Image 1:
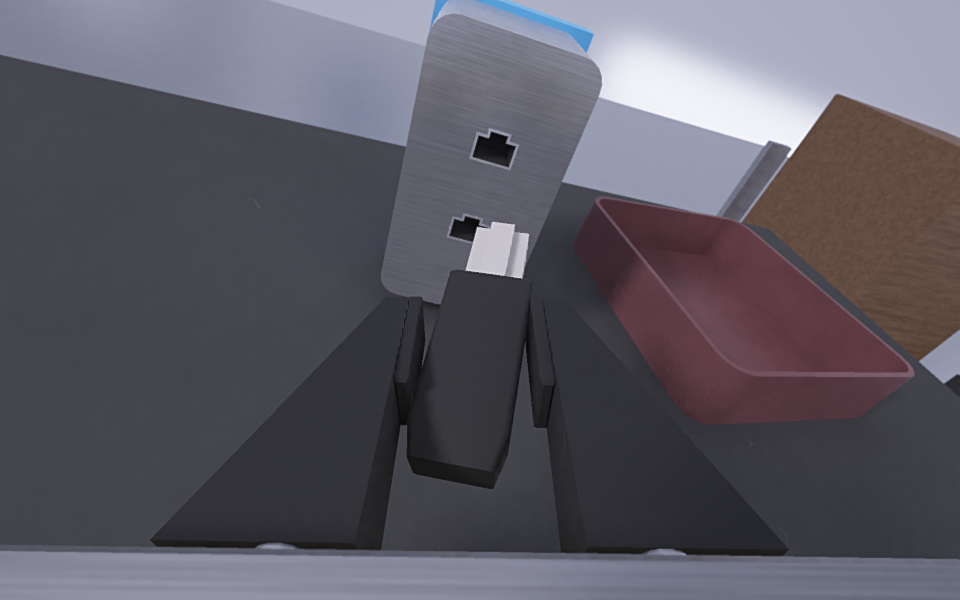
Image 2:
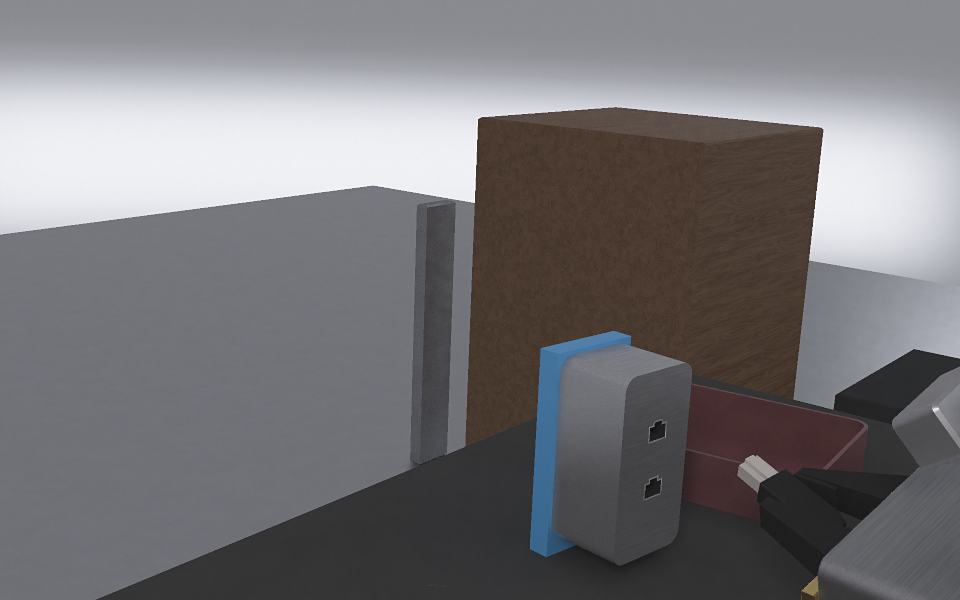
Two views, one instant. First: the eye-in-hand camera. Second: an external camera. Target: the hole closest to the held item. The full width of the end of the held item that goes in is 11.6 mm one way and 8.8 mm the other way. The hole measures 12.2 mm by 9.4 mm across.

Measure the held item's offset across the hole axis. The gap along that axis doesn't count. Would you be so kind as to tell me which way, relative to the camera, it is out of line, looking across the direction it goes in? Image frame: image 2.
Away from the camera

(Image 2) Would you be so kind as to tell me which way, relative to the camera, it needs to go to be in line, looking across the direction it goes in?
Toward the camera

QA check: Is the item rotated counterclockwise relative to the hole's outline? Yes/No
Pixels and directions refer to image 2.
Yes

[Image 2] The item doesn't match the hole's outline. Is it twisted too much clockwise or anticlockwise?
anticlockwise

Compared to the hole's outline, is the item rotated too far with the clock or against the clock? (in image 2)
against

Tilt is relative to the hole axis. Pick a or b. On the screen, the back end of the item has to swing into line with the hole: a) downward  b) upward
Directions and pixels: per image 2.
b

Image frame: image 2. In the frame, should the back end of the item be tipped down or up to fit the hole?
up

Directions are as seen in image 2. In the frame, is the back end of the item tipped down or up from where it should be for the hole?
down
